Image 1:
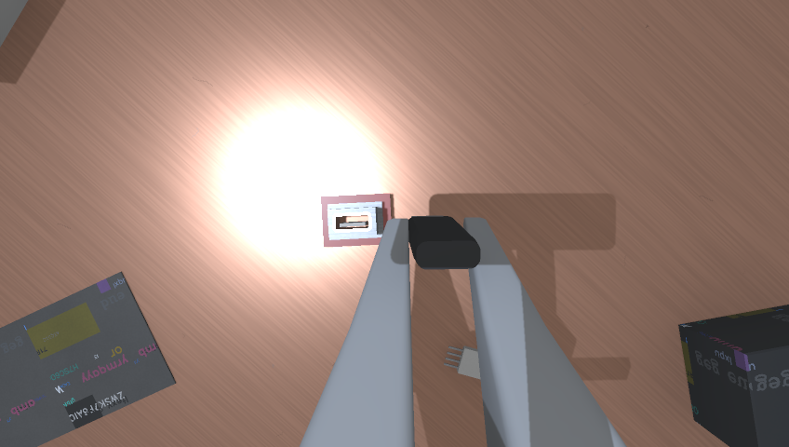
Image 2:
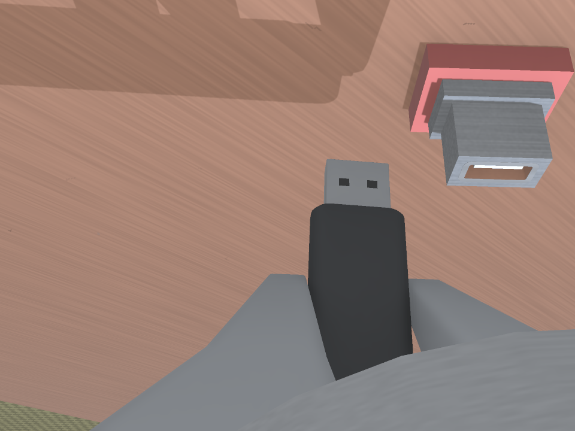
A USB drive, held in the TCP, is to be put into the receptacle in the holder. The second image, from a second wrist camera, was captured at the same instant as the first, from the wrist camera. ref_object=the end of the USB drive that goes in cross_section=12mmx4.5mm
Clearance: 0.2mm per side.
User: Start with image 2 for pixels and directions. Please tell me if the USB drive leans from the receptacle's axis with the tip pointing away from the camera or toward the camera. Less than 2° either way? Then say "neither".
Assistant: away
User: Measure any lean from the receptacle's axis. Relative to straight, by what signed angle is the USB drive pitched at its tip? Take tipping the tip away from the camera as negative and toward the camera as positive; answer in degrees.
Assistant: -7.1°
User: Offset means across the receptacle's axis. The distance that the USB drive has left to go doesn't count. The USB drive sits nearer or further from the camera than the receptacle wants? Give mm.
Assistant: Nearer, 8.0 mm.
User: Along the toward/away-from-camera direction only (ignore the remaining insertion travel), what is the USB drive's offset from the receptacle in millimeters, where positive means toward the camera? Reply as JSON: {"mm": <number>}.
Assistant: {"mm": 8.0}
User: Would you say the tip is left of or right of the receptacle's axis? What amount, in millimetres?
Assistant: left, 27.0 mm
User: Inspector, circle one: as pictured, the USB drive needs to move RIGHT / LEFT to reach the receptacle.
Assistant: Right
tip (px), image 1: (427, 221)
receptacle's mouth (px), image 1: (352, 222)
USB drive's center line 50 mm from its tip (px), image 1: (446, 252)
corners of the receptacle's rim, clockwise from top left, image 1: (335, 216), (368, 214), (368, 228), (335, 229)
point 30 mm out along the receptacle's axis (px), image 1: (341, 226)
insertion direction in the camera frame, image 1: [0.01, -0.05, 1.00]
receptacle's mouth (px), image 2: (498, 172)
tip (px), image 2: (356, 167)
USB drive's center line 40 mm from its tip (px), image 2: (358, 356)
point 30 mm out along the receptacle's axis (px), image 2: (520, 315)
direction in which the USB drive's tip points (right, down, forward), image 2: [0.05, -0.81, 0.59]
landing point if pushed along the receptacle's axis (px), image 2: (356, 165)
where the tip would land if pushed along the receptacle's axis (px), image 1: (427, 221)
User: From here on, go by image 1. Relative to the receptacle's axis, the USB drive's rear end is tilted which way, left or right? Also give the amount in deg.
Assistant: right, 2.2°
